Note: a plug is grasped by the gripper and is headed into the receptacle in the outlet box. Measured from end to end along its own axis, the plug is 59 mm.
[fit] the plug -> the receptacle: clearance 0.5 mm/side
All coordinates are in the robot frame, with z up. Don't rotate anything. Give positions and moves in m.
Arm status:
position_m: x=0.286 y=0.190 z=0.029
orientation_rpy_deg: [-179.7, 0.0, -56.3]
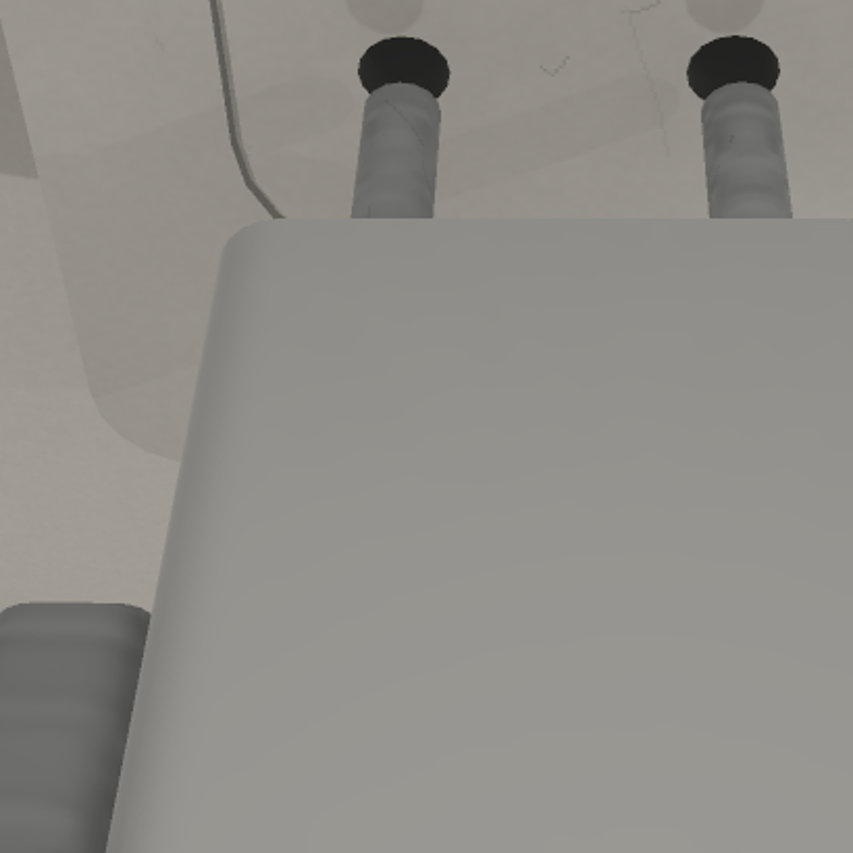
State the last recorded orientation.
[-179.7, 0.0, -56.3]
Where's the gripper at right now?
x=0.286 y=0.190 z=0.029
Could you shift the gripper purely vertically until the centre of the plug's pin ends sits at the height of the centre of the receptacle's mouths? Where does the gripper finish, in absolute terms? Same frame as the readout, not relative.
x=0.286 y=0.190 z=0.026
